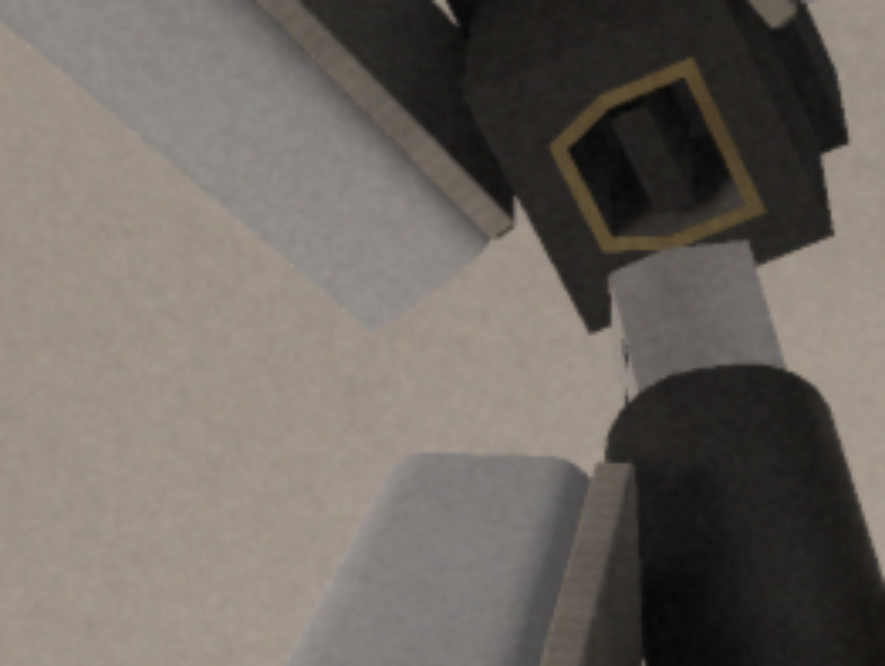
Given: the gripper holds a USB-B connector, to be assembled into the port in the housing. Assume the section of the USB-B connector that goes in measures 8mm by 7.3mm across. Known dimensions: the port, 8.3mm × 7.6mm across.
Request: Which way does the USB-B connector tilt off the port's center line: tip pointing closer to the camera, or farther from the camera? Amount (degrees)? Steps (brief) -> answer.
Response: Tip at (679, 306)
20 mm back along its center line: (746, 557)
If it were straight, that would be at (690, 497)
The difference has a component of 68.2 px farther from the camera
At about 17.99 px/mm, that's 68.2 / 17.99 = 3.8 mm
Its rear end leans asin(3.8 / 20) = 11° that way, so its tip points closer to the camera
Final answer: 11° closer
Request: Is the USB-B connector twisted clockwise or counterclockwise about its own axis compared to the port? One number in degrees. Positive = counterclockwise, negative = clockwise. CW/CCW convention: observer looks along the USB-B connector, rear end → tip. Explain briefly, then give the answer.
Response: Across its tip, its midline runs from (610, 313) to (747, 298)
Matched to the port, that would run from (617, 333) to (742, 278)
So it's rolled about 22° clockwise
Final answer: -22
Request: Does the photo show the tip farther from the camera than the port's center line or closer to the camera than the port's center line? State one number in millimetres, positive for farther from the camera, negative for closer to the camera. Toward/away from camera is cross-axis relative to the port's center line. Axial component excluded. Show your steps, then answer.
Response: Tip at (679, 306), port at (652, 167)
Gap along the axis ≈ 10.6 mm
Pushed straight in, it lands at (674, 220)
Its miss has a component of 54.1 px farther from the camera
Scale that way ≈ 16.55 px/mm
Offset = 54.1 / 16.55 = 3.3 mm
Final answer: 3.3
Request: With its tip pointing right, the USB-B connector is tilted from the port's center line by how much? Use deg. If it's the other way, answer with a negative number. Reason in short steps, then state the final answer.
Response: Tip at (679, 306)
20 mm back along its center line: (746, 557)
If it were straight, that would be at (690, 497)
The difference has a component of 54.2 px right
At about 21.03 px/mm, that's 54.2 / 21.03 = 2.6 mm
Its rear end leans asin(2.6 / 20) = 7° that way, so its tip points left
Final answer: -7
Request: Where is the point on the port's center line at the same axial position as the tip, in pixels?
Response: (656, 250)
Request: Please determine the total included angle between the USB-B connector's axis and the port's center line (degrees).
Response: 13
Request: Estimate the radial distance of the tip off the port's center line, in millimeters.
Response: 3.4
